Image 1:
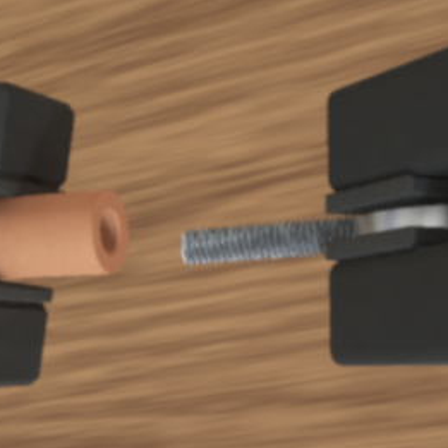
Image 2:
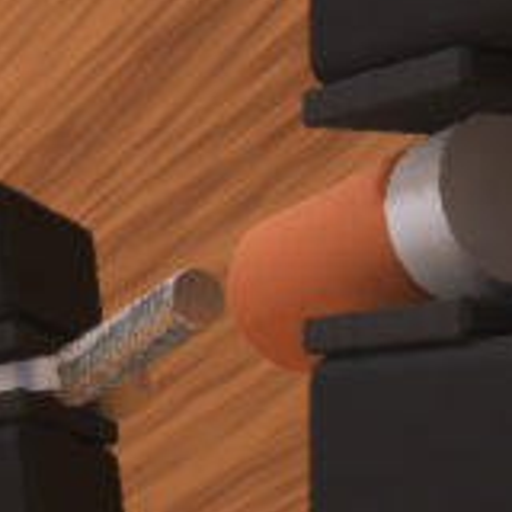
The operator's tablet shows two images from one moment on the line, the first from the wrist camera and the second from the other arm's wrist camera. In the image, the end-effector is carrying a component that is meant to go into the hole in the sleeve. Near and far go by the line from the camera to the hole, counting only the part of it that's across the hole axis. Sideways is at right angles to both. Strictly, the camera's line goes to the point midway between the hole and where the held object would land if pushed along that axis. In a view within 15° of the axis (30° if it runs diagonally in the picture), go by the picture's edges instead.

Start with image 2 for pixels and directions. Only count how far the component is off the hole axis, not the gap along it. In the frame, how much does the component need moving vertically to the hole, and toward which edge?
3 mm, toward the bottom edge
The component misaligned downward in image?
No
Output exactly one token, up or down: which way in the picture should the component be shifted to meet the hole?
down
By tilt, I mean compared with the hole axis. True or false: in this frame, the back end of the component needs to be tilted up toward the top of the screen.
True
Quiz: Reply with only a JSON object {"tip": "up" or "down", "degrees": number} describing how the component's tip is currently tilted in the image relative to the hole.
{"tip": "up", "degrees": 4}
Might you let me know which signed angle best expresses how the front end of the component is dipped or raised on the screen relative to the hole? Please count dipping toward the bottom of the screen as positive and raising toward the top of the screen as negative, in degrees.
-4°
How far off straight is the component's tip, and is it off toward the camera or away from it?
4°, toward the camera
